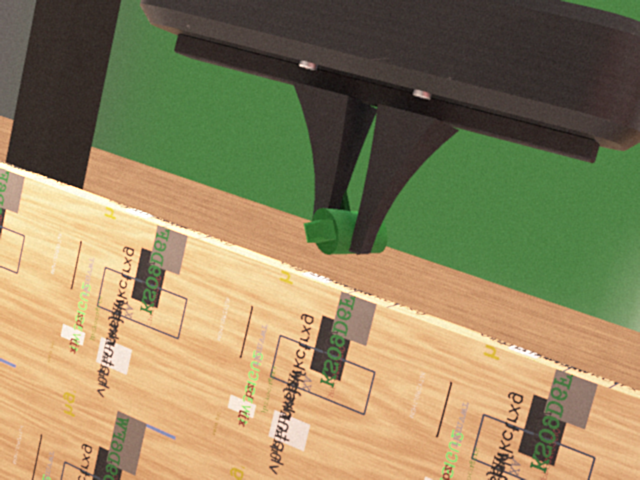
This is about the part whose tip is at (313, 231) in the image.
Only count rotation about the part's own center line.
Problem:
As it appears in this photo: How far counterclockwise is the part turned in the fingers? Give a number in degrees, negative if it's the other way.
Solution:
+27
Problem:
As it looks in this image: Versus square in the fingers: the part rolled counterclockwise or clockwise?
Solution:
counterclockwise
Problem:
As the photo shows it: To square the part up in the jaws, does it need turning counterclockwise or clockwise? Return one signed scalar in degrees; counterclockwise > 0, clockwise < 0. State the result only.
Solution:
-27
